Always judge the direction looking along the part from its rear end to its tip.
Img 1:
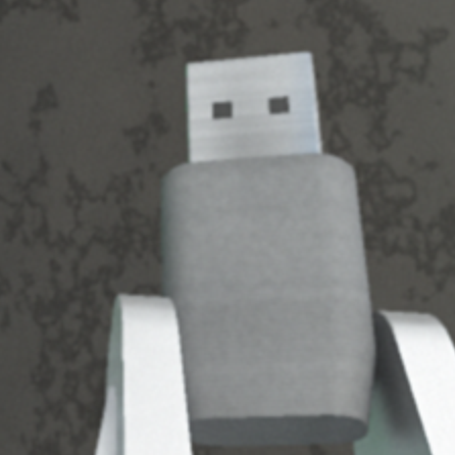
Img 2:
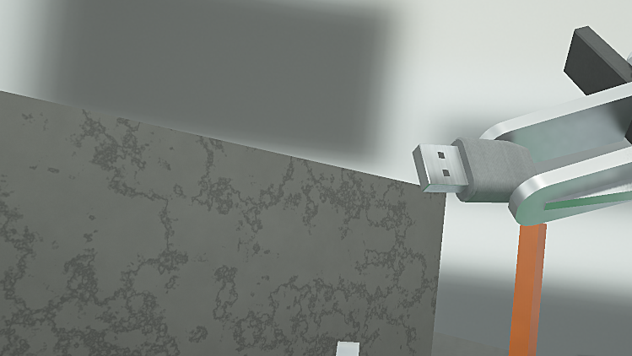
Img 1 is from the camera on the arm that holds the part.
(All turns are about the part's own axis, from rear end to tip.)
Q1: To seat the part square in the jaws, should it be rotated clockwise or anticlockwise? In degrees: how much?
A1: Clockwise, 17°
